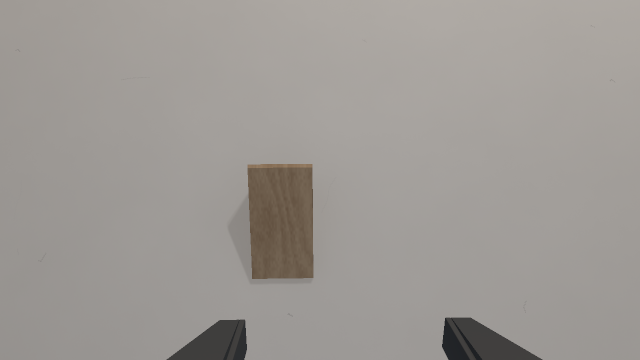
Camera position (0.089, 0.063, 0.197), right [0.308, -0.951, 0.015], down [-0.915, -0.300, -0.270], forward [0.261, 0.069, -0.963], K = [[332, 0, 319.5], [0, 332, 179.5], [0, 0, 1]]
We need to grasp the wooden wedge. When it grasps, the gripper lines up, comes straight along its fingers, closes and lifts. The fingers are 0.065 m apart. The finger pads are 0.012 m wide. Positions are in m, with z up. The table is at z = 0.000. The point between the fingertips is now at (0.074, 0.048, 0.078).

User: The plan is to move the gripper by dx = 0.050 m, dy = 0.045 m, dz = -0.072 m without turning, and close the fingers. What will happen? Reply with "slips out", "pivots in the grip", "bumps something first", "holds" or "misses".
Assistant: holds

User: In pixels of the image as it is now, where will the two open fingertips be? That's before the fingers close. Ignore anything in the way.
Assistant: (229, 198) and (340, 197)

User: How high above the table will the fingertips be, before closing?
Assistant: 0.007 m
